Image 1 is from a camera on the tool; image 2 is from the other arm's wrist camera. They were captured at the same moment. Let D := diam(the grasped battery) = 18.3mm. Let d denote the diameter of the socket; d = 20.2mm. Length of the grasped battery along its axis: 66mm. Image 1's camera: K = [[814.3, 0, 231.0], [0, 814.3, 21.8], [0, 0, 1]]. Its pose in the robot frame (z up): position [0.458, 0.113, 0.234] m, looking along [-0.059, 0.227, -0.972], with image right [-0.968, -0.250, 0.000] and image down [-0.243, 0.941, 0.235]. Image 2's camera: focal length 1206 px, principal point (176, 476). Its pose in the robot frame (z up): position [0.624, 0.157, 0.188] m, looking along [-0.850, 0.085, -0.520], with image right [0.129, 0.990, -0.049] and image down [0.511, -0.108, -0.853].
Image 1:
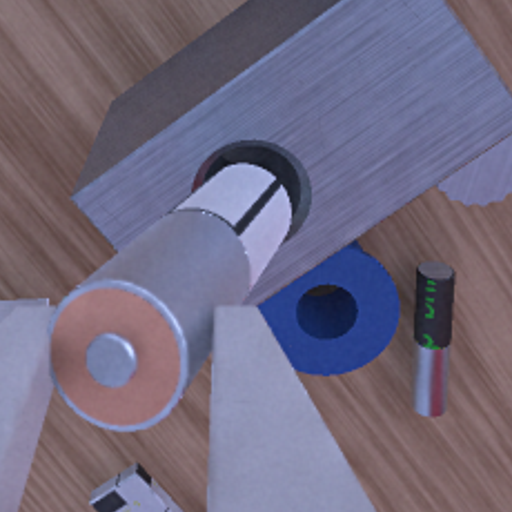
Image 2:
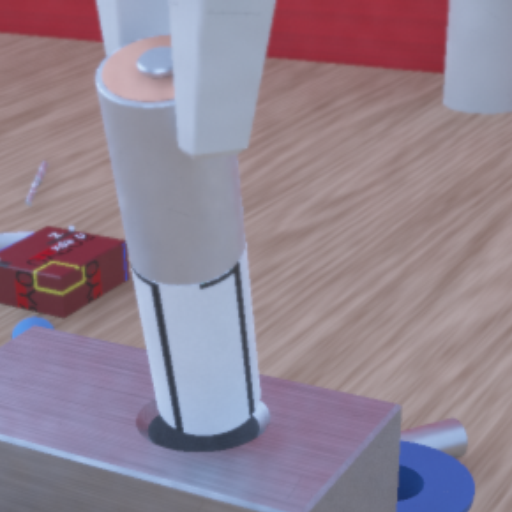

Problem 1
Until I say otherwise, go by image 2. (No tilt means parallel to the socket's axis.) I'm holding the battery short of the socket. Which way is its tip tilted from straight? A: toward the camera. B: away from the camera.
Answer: B

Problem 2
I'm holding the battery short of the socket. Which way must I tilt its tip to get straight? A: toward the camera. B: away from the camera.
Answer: A

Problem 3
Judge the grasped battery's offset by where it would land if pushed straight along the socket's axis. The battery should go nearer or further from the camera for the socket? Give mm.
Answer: Further, 0.9 mm.

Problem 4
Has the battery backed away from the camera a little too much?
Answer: No

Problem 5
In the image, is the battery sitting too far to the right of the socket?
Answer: Yes

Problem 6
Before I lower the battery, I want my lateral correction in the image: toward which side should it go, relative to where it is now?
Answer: The left.

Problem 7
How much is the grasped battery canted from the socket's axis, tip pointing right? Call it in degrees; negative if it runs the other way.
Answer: 4

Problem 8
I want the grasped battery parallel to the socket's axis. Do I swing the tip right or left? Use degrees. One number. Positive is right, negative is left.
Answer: -4
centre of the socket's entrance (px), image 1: (251, 196)
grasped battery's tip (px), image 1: (245, 209)
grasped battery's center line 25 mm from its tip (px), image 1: (209, 250)
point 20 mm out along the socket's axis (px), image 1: (254, 246)
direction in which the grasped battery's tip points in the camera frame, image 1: [0.26, -0.05, 0.97]
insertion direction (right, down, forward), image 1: [0.00, -0.23, 0.97]
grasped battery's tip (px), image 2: (208, 398)
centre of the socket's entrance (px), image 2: (203, 418)
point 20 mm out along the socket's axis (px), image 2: (198, 315)
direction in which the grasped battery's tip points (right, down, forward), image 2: [0.12, 0.65, 0.75]
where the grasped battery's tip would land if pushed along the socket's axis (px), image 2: (209, 420)
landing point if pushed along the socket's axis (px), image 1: (245, 199)
